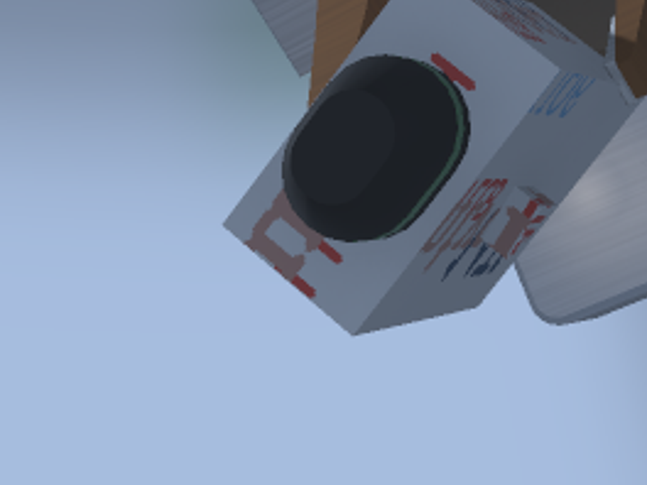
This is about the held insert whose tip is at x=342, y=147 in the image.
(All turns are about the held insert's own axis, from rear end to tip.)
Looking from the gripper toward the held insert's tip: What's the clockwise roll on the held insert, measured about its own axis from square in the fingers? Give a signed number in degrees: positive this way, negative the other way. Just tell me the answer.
27.3
